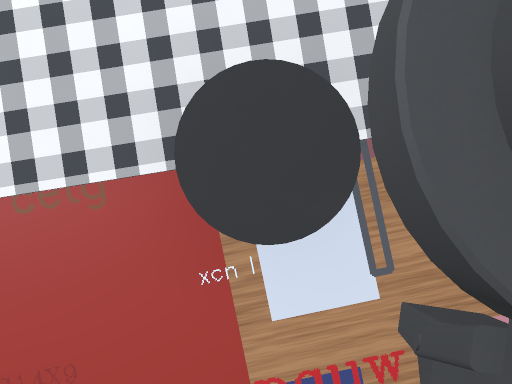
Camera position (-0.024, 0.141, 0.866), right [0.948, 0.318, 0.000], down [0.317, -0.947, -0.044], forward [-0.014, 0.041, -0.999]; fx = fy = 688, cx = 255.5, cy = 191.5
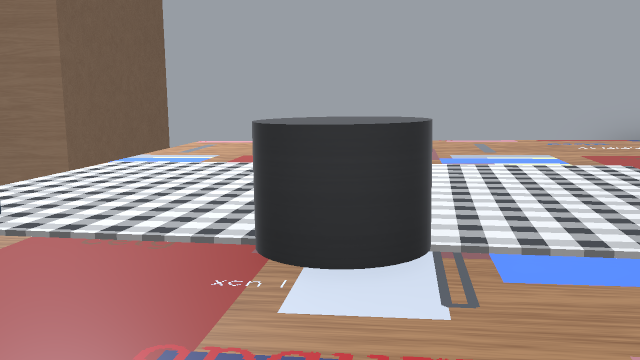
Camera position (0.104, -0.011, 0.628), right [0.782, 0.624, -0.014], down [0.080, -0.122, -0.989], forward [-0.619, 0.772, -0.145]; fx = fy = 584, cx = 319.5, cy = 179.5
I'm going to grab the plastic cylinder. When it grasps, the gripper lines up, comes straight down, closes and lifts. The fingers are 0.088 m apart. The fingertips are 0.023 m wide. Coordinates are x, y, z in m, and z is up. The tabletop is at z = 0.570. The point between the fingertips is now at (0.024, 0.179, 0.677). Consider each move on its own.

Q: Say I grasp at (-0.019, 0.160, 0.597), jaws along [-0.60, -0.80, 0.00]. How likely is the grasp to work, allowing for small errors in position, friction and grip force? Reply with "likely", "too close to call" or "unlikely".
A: likely

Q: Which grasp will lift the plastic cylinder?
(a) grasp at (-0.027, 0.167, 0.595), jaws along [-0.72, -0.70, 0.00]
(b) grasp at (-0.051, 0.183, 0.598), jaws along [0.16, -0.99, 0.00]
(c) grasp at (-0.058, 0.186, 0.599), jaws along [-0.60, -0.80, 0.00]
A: (a)

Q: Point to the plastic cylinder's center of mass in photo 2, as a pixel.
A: (342, 182)

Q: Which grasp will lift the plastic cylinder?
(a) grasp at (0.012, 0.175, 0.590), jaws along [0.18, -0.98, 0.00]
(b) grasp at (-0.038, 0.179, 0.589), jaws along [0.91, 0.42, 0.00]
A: (b)

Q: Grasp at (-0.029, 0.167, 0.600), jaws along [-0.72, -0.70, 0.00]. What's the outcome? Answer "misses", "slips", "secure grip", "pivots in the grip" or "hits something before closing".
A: secure grip

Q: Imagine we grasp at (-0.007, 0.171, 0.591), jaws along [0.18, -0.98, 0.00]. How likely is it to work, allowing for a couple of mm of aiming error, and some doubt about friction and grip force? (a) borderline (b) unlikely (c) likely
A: c
